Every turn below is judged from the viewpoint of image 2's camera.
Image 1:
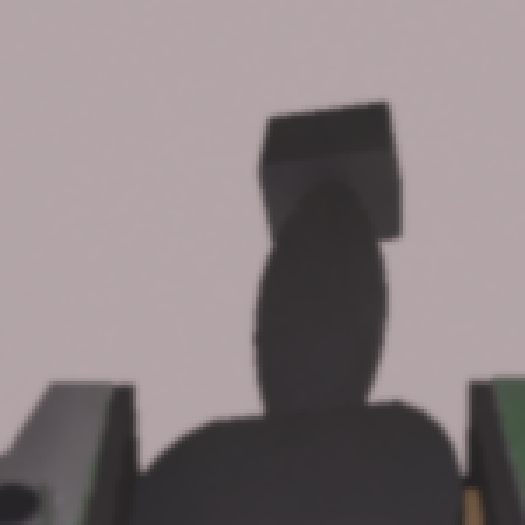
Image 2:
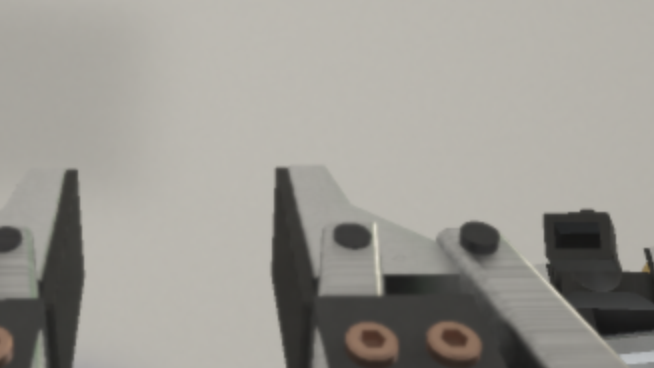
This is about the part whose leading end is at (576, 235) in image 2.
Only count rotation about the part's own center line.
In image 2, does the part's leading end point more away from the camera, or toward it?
toward
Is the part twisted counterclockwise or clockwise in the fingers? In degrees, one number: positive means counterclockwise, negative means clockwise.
-9
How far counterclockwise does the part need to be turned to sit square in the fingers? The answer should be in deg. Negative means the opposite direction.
+9
